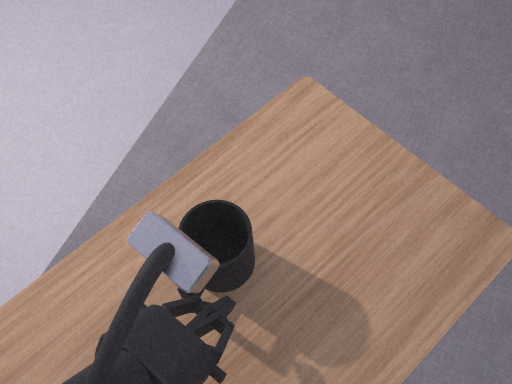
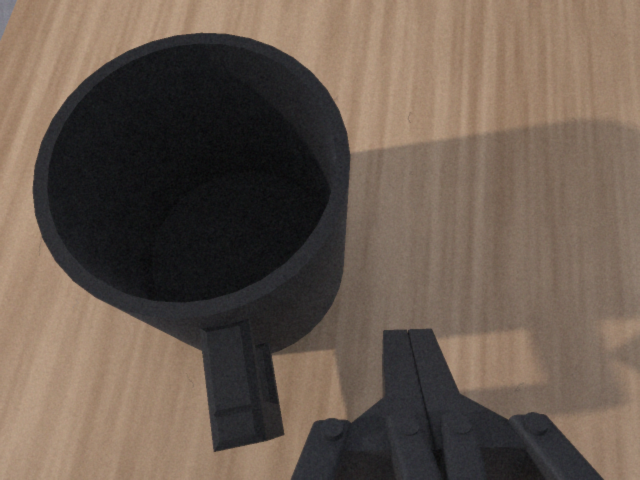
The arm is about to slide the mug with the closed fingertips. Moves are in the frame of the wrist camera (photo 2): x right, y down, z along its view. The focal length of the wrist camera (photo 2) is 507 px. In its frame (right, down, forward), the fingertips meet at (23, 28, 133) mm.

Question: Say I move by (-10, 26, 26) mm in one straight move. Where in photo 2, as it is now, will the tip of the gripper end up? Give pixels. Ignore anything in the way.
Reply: (360, 411)

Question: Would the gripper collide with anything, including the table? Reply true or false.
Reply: false

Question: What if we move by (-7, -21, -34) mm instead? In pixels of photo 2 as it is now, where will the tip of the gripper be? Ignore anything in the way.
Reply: (401, 277)

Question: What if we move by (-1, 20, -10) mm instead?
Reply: (411, 437)

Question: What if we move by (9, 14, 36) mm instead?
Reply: (415, 366)
